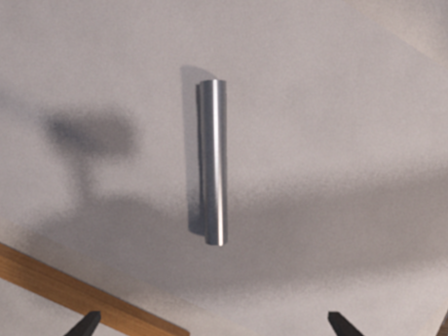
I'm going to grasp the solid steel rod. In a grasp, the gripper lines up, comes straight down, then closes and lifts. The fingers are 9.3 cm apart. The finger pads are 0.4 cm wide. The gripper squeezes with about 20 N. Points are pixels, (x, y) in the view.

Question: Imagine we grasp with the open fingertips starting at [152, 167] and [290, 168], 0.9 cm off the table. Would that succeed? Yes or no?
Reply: Yes
